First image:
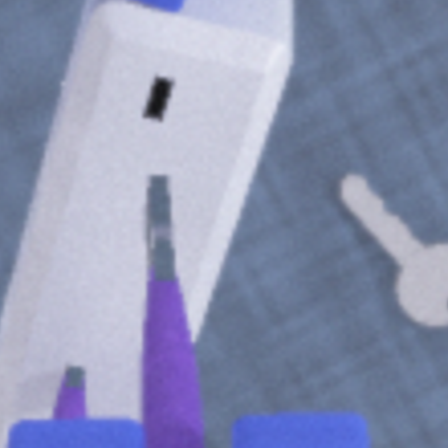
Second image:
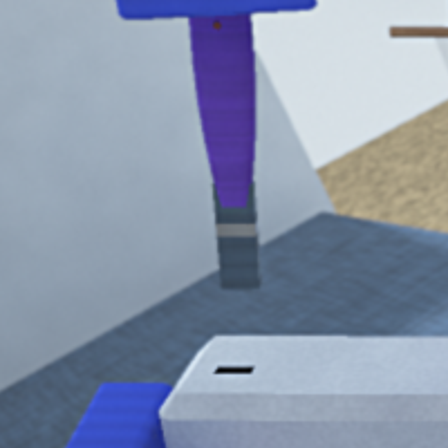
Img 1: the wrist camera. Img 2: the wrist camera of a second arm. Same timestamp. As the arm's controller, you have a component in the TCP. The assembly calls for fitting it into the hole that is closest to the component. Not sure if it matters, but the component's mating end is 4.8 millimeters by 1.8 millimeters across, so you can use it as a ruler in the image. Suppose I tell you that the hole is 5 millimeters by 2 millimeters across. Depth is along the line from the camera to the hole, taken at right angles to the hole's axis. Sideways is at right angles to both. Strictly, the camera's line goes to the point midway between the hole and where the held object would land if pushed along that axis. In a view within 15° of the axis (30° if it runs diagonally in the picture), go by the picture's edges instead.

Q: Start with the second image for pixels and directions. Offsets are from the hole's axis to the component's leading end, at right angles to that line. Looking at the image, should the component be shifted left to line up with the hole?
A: Yes
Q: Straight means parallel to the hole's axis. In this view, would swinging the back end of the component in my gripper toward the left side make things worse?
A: No
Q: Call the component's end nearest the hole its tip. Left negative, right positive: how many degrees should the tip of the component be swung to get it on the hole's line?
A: 3°
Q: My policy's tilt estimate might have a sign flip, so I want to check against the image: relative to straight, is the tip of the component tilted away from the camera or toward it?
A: The tip is tilted toward the camera.
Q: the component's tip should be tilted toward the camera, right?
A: no
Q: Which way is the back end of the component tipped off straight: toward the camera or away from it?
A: The back end is tipped away from the camera.
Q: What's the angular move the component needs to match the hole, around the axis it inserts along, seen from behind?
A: 8 degrees clockwise
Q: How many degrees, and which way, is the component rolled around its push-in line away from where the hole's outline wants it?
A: 8° counterclockwise.
